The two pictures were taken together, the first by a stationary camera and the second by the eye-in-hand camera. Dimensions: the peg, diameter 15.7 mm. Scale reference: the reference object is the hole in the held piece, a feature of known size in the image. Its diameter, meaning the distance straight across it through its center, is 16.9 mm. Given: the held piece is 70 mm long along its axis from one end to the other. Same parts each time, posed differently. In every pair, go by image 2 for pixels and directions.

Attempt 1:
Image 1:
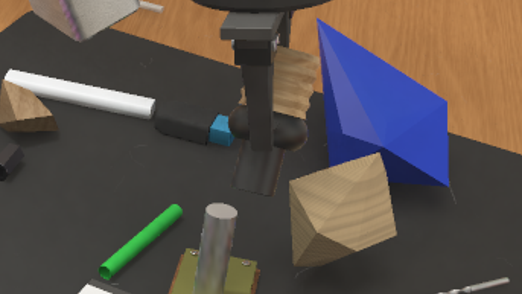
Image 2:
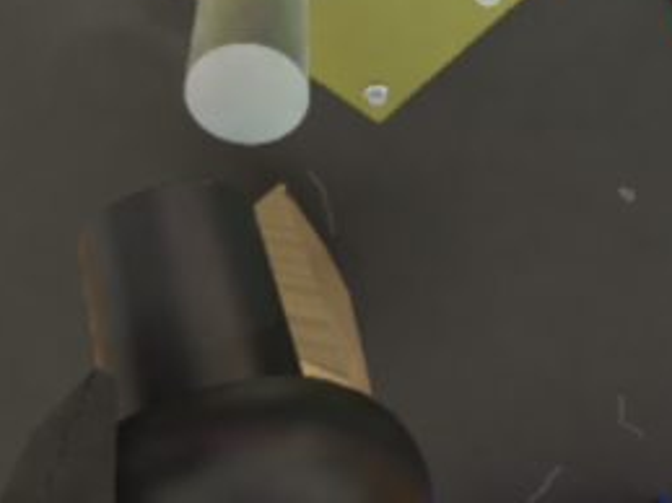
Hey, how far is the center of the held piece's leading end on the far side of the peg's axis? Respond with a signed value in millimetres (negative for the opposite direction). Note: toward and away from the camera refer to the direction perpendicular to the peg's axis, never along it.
10.6
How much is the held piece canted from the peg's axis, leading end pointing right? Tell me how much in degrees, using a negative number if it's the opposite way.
-19.5

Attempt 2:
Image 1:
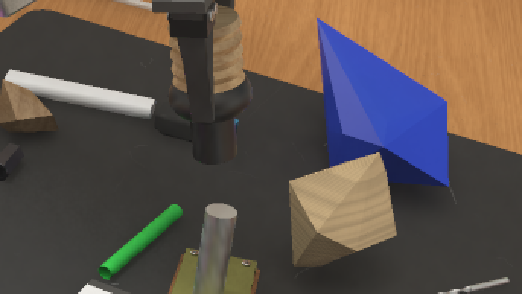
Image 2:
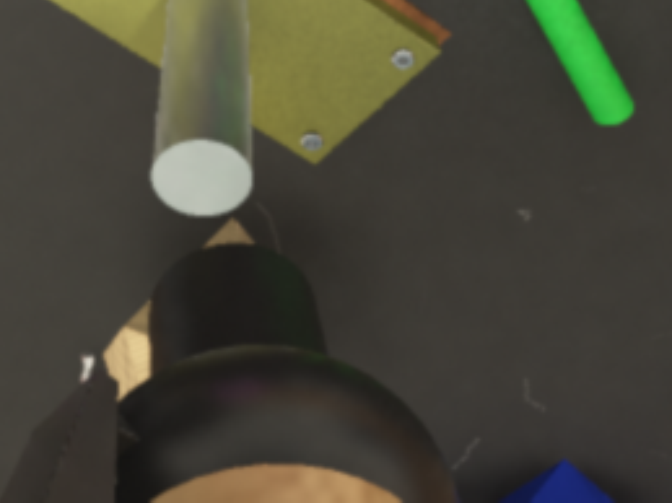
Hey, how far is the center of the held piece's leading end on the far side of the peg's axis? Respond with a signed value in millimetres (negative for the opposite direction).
-5.9
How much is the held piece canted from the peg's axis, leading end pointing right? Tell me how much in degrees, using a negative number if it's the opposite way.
-4.6

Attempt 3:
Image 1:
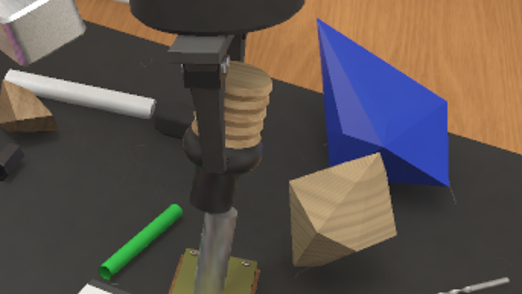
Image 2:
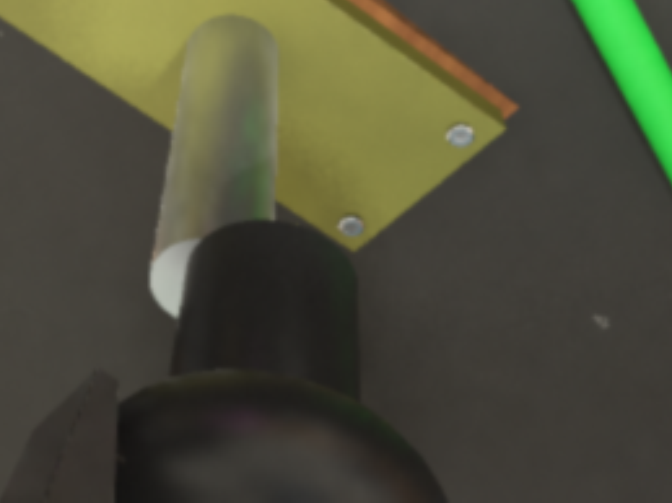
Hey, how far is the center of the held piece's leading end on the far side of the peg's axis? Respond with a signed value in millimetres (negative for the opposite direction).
-2.5
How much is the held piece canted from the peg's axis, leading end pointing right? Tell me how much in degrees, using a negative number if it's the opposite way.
1.7

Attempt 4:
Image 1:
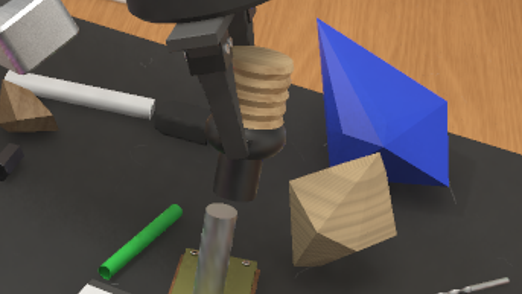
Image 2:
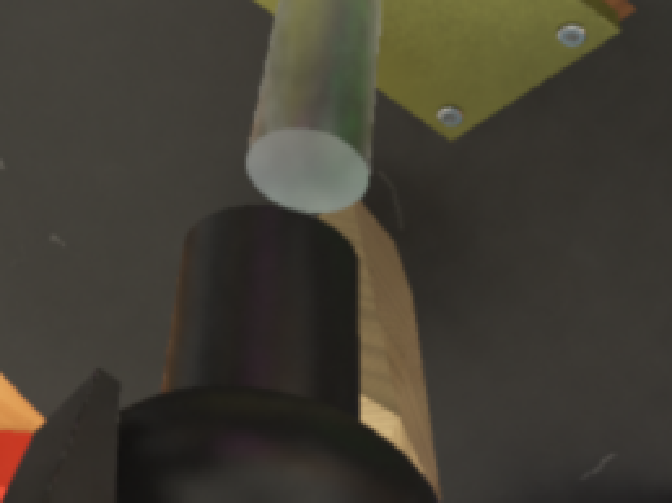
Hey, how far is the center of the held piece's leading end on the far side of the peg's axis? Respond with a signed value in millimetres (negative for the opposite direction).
3.7
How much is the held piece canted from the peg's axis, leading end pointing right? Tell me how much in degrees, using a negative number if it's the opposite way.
-4.4

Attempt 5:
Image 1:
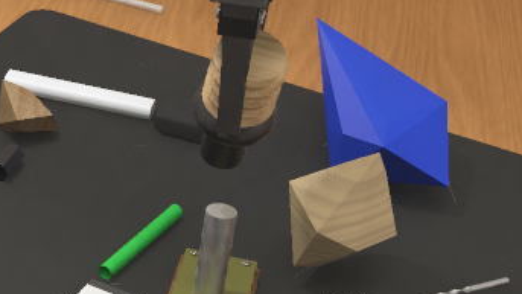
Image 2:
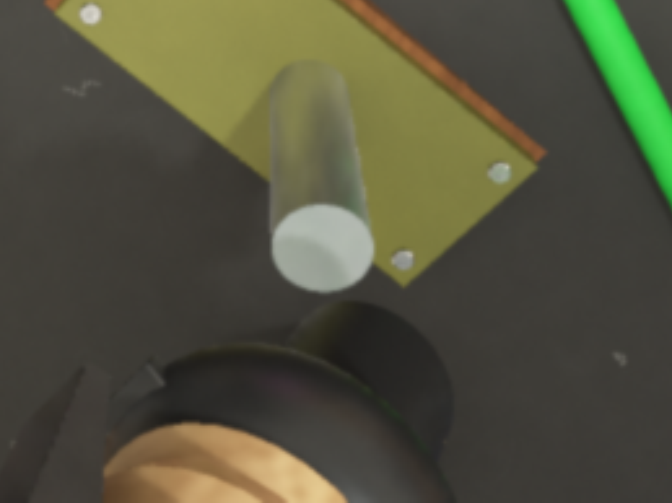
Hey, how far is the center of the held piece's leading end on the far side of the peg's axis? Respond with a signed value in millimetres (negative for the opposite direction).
-2.3
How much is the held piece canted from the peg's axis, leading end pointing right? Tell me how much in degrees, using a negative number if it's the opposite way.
21.2

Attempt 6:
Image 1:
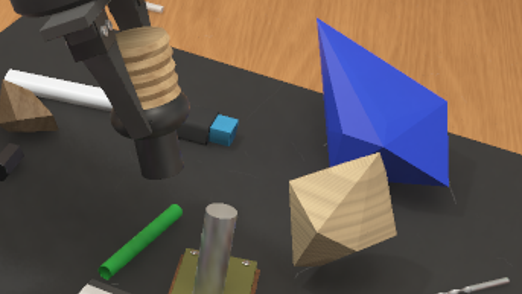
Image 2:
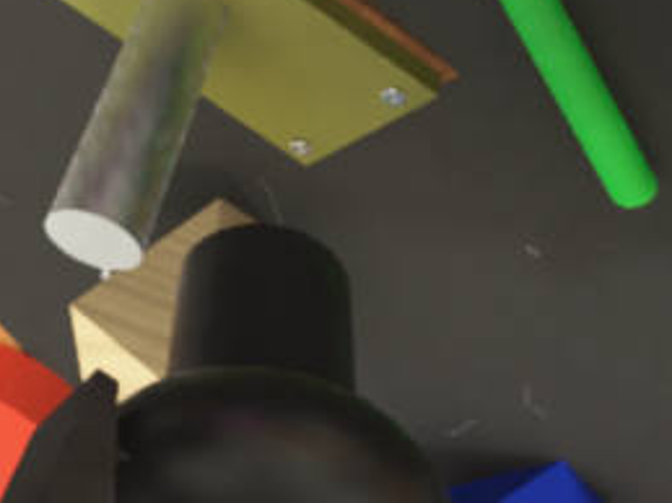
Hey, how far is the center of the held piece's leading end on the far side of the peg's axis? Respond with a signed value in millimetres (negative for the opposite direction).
-25.2
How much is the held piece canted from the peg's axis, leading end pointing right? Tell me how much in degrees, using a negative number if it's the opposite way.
-7.9
